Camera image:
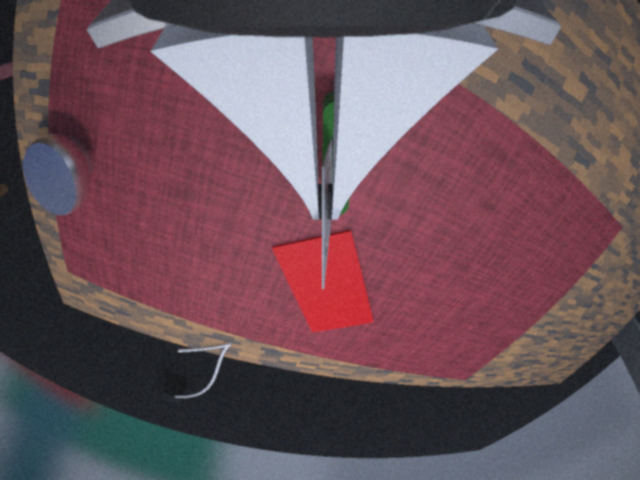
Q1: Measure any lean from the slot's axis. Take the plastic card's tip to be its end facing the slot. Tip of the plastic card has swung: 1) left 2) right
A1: 2

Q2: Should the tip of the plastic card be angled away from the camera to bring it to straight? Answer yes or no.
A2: no

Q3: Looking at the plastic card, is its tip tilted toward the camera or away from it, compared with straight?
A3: away
